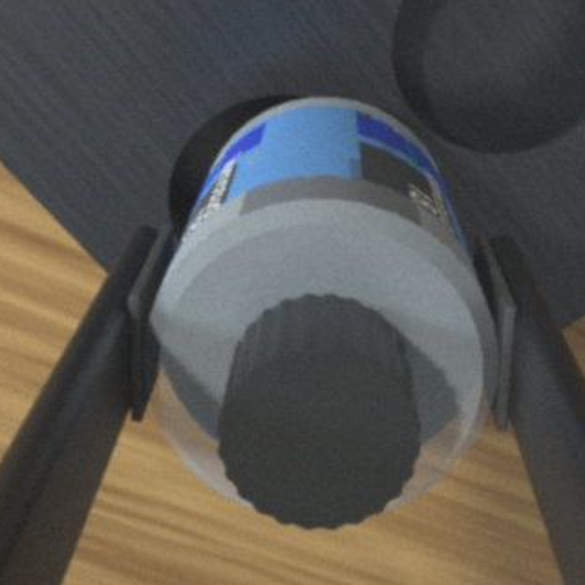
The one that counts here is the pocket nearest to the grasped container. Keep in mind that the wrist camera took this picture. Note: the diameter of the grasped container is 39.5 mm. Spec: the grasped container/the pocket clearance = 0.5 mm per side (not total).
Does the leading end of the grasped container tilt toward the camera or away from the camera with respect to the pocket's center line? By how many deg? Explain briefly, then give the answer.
If it were straight, the grasped container would be seen about 28° from end-on
It's seen about 20° from end-on
Its rear end leans 28 - 20 = 8° toward the camera, so its leading end points away from the camera
Answer: Away, 8°
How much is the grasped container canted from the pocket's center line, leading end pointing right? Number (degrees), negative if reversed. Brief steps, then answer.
Leading end at [324, 211]
50 mm back along its center line: [320, 368]
If it were straight, that would be at [352, 416]
The difference has a component of 27.8 px left
At about 8.93 px/mm, that's 27.8 / 8.93 = 3.1 mm
Its rear end leans asin(3.1 / 50) = 4° that way, so its leading end points right
Answer: 4
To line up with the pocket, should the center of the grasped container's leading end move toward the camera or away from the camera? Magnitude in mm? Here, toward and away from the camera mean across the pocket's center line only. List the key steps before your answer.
Leading end at [324, 211], pocket at [282, 201]
Gap along the axis ≈ 12.2 mm
Pushed straight in, it lands at [320, 179]
Its miss has a component of 18.7 px toward the camera
Scale that way ≈ 5.09 px/mm
Offset = 18.7 / 5.09 = 3.7 mm
Answer: Away, 3.7 mm
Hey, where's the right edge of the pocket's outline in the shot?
[395, 191]
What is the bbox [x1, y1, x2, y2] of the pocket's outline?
[168, 94, 395, 299]
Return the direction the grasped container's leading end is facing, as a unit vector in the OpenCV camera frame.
[0.01, -0.22, 0.98]
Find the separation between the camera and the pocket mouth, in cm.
16.4 cm
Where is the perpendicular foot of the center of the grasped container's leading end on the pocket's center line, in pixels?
[284, 235]
